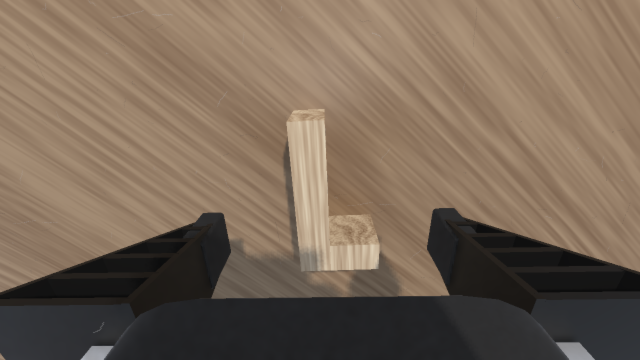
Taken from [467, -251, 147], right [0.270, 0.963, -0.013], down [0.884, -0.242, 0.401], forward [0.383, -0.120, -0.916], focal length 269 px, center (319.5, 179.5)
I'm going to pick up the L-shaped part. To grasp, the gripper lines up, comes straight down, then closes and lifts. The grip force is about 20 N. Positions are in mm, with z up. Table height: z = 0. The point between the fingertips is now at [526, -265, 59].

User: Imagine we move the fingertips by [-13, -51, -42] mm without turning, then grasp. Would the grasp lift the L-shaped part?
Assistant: No
